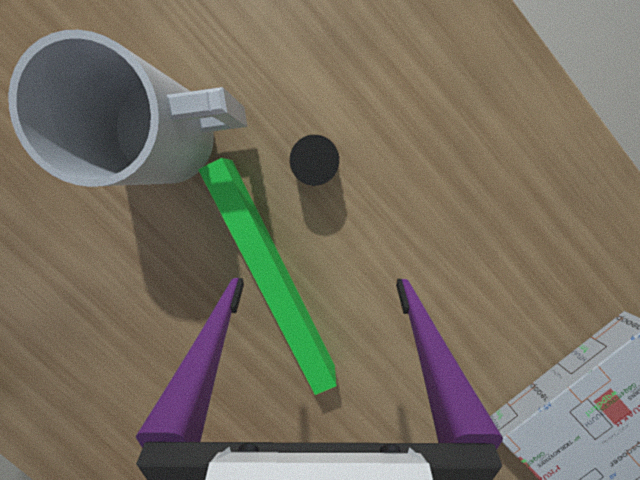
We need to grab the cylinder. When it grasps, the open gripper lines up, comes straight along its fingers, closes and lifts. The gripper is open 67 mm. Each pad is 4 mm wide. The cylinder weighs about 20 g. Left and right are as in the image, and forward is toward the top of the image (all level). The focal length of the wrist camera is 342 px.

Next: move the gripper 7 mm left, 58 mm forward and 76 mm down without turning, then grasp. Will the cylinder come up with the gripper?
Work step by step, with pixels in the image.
Open fingertips: (255, 155) and (362, 156)
Their height above the table: 25 mm
Way in: clear.
The fingers overlap it by 6 mm from their tips.
Width at the pads: 30 mm
Once gripped, the pads press on it head-on.
Weight: about 20 g
Center of mass: (314, 161)
The pads can hold that.
Answer: Yes

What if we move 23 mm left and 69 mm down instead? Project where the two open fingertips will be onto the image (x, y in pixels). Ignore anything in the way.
(231, 248) and (336, 249)

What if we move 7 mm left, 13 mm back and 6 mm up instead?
(224, 313) and (380, 314)
